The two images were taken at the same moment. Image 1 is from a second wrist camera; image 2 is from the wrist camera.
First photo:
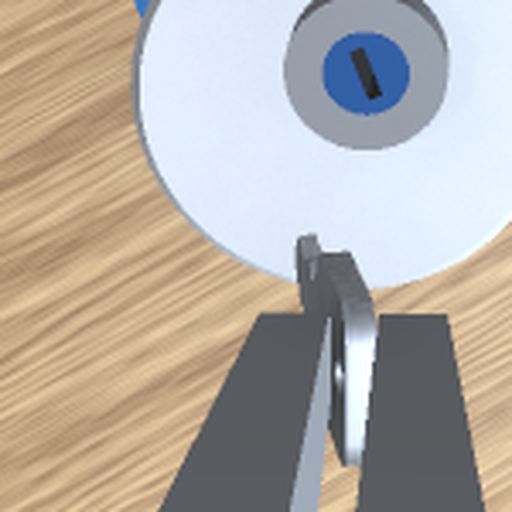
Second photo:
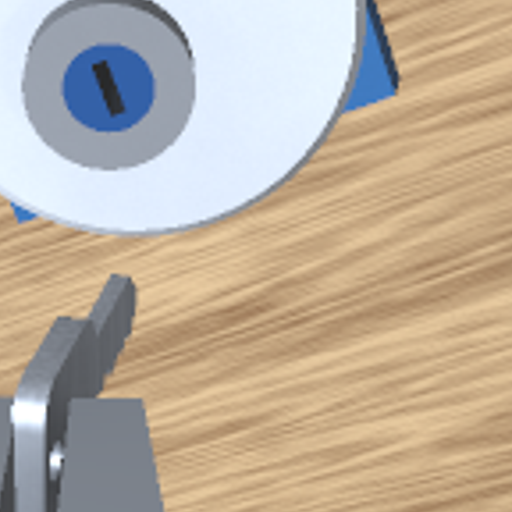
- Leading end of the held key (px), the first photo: [304, 256]
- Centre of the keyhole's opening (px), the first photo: [365, 73]
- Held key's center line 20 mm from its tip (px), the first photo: [332, 323]
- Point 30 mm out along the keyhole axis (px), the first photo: [355, 140]
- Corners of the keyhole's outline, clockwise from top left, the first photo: [348, 52], [363, 47], [382, 95], [368, 100]
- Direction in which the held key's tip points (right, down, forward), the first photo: [-0.23, -0.24, 0.94]
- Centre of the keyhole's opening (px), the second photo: [108, 88]
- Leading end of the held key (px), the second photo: [127, 296]
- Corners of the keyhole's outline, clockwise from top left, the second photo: [91, 65], [106, 59], [126, 111], [111, 116]
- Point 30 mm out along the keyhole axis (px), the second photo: [104, 150]
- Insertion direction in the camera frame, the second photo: [0.00, -0.32, 0.95]
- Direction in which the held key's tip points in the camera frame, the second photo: [0.24, -0.37, 0.90]
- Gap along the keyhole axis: 74.1 mm
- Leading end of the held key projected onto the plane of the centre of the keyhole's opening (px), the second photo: [131, 102]
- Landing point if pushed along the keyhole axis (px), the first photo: [343, 60]

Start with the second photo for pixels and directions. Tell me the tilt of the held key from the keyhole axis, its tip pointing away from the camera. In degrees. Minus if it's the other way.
-5

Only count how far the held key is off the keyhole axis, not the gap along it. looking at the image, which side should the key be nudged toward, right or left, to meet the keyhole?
left

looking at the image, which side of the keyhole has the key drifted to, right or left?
right

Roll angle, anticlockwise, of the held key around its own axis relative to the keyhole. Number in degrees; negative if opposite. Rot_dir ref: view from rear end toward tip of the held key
-21

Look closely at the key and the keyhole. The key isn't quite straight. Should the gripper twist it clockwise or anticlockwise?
anticlockwise

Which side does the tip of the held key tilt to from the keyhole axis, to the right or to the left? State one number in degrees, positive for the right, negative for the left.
13

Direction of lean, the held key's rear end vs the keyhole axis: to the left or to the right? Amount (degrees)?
13° left

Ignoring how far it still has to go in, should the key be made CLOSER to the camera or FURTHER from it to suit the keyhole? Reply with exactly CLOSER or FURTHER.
CLOSER

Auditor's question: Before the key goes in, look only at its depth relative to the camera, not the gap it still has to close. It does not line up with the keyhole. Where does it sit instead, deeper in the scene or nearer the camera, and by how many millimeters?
Deeper in the scene, 2.1 mm

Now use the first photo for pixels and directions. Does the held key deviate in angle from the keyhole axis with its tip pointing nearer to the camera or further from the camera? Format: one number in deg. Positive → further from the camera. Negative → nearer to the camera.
6

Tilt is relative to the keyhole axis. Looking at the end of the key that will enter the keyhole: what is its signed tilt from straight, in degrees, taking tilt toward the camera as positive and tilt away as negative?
-6°
